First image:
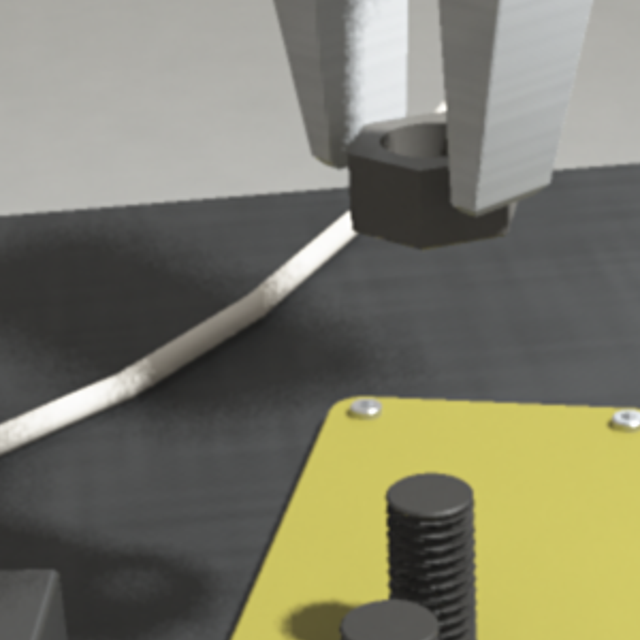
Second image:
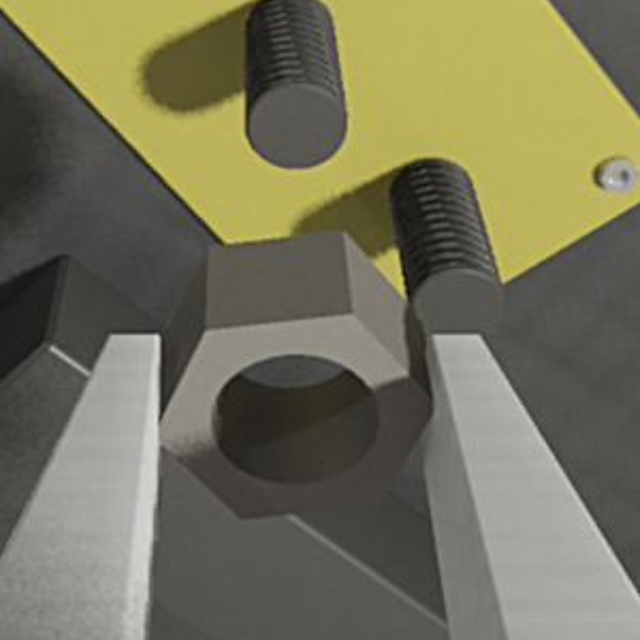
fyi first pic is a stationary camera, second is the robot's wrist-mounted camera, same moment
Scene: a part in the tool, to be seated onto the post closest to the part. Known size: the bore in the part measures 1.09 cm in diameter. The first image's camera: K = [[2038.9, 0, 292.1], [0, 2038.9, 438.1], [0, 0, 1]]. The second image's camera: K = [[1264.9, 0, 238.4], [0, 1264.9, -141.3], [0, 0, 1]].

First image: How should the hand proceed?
Shift the part 1 mm left and 4 mm closer to the camera. Then push it straight on.
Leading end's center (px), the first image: (435, 218)
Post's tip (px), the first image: (429, 492)
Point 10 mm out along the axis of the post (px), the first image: (427, 409)
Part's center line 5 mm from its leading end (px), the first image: (434, 172)
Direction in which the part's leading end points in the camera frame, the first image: [0.05, 0.89, 0.45]
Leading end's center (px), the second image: (290, 327)
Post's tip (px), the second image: (296, 128)
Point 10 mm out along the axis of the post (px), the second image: (301, 193)
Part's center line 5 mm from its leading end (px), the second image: (292, 380)
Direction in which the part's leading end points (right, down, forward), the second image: [0.00, -0.36, 0.93]
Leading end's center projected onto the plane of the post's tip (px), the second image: (277, 97)
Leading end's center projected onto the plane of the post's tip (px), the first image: (440, 476)

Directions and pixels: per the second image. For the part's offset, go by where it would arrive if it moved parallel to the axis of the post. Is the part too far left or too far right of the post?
left

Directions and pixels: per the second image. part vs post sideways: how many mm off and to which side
2 mm, left
